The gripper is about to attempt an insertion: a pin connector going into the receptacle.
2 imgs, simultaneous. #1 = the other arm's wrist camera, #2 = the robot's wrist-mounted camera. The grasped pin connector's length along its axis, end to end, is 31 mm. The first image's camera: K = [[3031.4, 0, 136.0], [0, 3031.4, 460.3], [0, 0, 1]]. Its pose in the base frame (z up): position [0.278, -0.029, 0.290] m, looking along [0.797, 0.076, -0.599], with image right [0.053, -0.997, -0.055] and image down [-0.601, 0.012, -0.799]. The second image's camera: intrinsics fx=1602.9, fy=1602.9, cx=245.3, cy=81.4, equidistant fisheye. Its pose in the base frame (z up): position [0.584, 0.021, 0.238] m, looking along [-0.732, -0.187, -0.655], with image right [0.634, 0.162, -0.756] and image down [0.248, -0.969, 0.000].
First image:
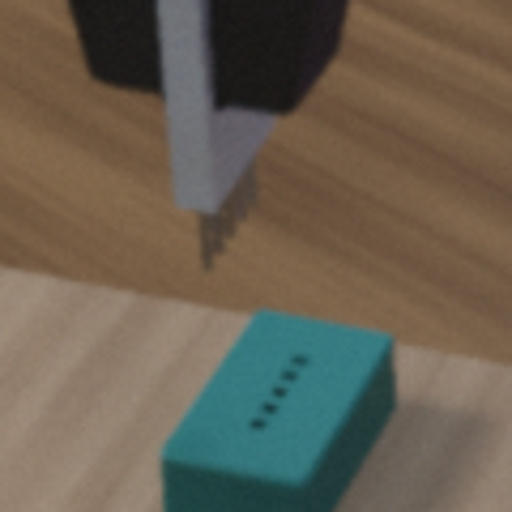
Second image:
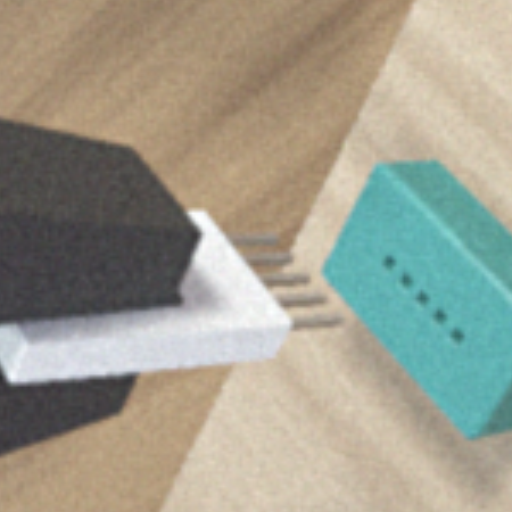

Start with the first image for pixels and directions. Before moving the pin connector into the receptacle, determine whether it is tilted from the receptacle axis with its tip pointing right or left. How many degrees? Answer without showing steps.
1° right

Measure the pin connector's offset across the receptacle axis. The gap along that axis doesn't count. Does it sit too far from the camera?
Yes.

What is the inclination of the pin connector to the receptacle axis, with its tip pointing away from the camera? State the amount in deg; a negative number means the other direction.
2

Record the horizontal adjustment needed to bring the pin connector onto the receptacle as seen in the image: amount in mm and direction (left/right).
3.7 mm right

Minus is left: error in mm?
-3.7 mm

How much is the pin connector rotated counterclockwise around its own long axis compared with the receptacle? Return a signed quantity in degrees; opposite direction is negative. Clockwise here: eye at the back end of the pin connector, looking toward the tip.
0
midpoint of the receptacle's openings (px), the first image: (279, 391)
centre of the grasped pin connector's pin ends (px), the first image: (230, 235)
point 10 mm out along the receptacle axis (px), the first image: (276, 297)
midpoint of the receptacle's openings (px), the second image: (421, 299)
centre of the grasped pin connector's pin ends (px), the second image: (307, 278)
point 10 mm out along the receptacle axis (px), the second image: (340, 310)
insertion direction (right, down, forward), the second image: [0.76, 0.00, 0.65]
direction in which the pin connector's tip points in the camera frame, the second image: [0.78, 0.03, 0.63]
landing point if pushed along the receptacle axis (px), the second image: (437, 263)
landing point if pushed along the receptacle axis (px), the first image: (237, 385)

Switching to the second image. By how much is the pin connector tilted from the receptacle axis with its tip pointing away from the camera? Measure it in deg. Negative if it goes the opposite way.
-2
